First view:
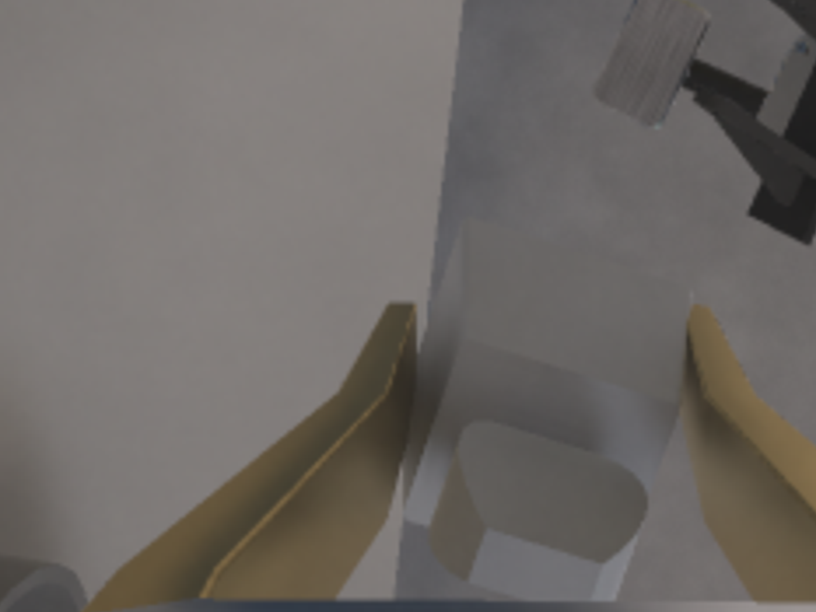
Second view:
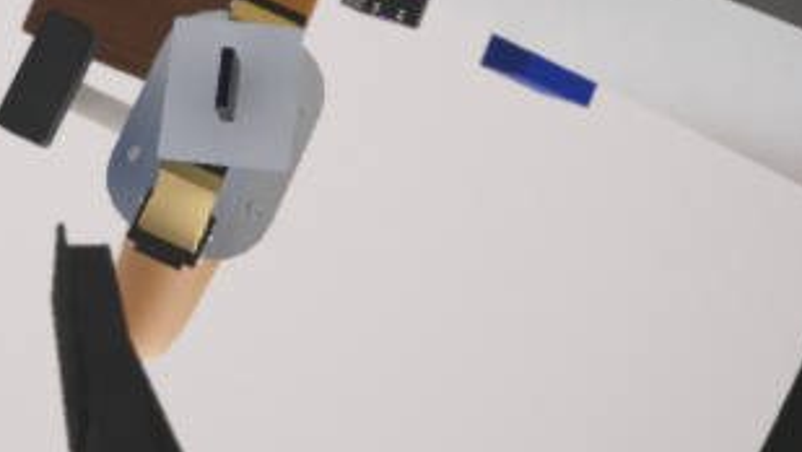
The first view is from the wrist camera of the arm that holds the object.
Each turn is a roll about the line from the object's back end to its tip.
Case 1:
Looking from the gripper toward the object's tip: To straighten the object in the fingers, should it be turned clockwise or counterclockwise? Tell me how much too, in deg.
Counterclockwise, 18 deg
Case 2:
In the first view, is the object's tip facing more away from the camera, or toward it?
Away
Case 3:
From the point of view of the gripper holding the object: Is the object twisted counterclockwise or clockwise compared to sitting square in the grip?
Clockwise
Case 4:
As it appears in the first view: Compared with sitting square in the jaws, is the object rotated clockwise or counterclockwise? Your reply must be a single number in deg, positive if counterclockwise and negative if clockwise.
-18
